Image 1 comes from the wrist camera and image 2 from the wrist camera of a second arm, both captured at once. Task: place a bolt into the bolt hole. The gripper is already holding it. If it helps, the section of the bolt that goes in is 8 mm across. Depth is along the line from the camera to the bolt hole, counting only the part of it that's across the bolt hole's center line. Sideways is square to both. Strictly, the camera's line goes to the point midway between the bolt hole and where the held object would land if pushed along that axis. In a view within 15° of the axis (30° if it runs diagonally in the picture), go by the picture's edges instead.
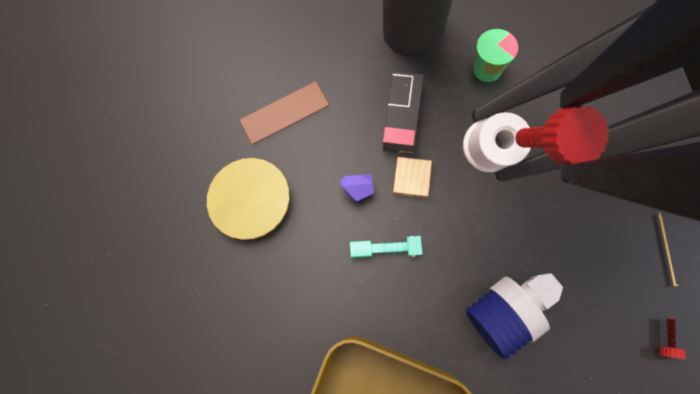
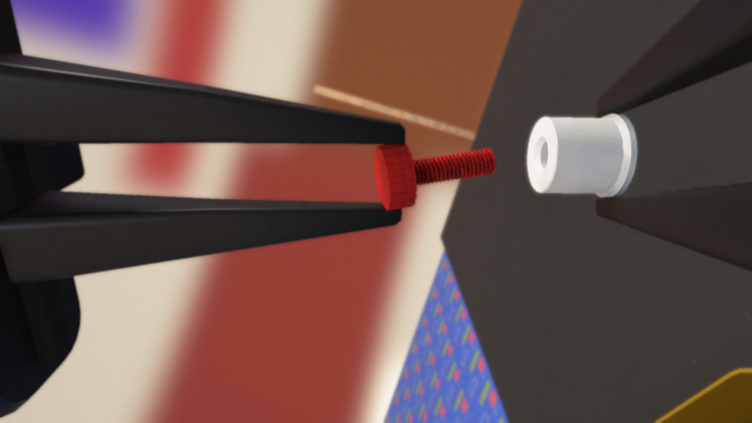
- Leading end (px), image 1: (523,137)
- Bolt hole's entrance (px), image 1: (506,139)
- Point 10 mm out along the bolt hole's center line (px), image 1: (514,135)
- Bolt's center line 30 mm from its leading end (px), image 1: (574,136)
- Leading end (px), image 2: (490,161)
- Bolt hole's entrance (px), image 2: (540,155)
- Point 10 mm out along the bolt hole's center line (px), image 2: (508,154)
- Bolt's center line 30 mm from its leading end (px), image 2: (395,176)
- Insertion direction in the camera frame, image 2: [1.00, 0.01, 0.05]
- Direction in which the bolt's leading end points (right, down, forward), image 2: [0.97, -0.17, 0.17]
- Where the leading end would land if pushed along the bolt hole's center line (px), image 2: (541,162)
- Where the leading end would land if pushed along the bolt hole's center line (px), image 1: (509,142)

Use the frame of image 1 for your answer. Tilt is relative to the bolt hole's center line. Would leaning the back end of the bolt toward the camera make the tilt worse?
No

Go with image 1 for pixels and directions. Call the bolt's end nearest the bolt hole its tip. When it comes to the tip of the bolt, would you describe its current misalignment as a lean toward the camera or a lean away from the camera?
Toward

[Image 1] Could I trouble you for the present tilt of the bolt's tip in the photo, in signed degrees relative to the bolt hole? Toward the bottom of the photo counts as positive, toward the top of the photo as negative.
-10°

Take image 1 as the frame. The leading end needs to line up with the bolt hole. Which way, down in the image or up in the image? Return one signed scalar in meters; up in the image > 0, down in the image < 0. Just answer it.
0.0021

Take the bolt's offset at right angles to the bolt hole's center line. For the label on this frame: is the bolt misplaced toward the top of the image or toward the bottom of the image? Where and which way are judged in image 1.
Bottom

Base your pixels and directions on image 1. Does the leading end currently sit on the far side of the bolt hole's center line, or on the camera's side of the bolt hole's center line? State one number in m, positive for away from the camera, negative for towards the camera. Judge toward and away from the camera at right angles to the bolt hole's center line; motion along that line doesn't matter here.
0.0009

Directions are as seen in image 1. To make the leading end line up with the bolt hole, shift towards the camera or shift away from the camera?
Towards

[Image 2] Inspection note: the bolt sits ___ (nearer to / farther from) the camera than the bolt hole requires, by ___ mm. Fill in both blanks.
Nearer to, 1.1 mm

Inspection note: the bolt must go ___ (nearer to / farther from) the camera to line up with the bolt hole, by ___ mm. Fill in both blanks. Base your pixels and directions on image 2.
Farther from, 1.1 mm
